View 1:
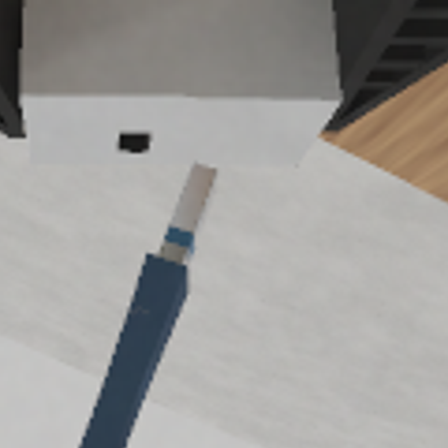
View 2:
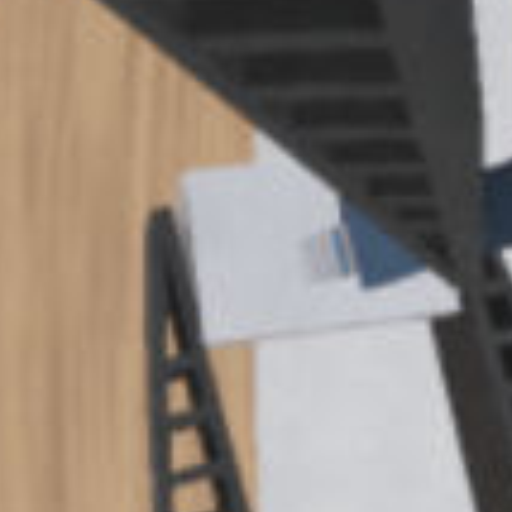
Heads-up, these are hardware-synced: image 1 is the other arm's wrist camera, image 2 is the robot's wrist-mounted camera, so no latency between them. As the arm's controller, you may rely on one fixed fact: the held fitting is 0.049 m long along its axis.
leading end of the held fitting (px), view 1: (205, 175)
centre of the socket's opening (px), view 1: (134, 142)
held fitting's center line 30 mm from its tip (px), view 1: (106, 439)
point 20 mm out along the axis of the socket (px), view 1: (136, 315)
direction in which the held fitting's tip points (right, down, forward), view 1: [0.34, -0.90, 0.26]
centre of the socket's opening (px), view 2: (354, 216)
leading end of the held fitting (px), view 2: (312, 260)
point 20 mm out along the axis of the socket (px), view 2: (394, 187)
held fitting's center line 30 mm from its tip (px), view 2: (470, 216)
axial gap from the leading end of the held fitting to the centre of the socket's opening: 5.7 mm
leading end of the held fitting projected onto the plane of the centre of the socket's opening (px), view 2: (303, 266)
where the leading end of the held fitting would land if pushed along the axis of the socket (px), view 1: (204, 125)

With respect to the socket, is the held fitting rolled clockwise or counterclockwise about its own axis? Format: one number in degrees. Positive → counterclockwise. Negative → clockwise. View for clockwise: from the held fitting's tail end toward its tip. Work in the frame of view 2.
8

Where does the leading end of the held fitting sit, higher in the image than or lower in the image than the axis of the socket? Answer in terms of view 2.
lower

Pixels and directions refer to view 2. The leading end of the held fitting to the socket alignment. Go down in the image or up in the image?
up

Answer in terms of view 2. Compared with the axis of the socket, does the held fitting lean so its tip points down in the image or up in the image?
down

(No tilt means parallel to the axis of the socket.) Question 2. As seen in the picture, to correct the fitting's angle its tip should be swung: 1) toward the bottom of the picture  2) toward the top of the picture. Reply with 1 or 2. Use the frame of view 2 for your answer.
2

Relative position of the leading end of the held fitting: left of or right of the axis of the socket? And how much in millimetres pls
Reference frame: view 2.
left, 6.4 mm

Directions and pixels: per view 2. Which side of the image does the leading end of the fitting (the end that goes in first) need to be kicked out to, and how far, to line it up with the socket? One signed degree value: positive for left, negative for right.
-21°

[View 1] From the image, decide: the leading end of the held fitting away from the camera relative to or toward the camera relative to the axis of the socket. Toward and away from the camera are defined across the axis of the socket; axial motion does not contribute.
toward

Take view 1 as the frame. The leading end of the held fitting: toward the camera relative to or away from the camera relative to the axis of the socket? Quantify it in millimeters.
toward, 4.9 mm
